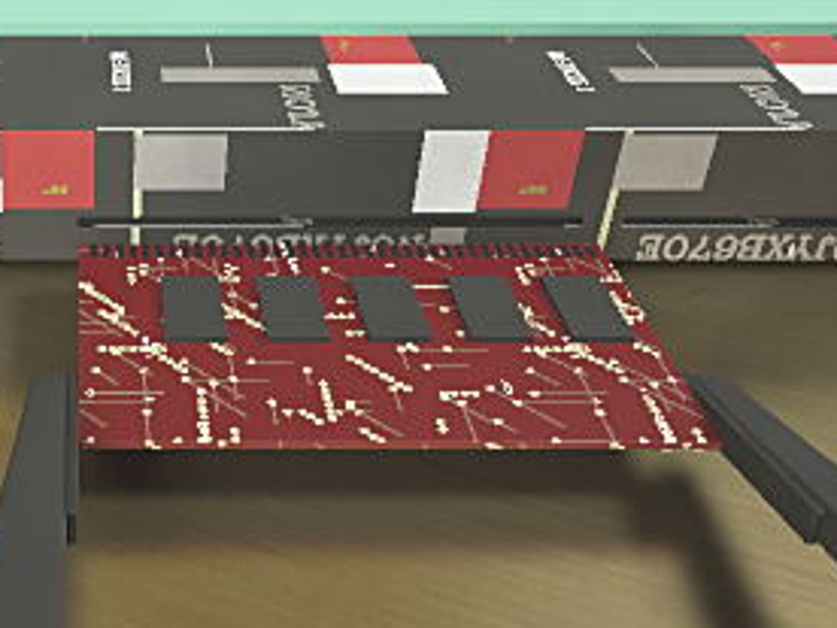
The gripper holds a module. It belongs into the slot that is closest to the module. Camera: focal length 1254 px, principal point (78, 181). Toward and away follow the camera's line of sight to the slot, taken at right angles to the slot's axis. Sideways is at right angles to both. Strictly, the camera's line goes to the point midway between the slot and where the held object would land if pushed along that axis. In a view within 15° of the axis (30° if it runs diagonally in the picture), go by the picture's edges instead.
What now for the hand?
It's lined up and straight, so push it straight in.
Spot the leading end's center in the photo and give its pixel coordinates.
(338, 247)
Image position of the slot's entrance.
(330, 222)
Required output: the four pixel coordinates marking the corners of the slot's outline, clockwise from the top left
(87, 217), (574, 217), (571, 227), (87, 227)
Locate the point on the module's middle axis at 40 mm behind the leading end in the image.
(393, 424)
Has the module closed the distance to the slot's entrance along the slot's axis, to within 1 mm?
No
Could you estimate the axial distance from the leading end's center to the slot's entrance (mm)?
7 mm
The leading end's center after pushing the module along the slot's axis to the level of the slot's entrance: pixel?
(330, 222)
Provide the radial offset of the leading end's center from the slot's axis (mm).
0 mm
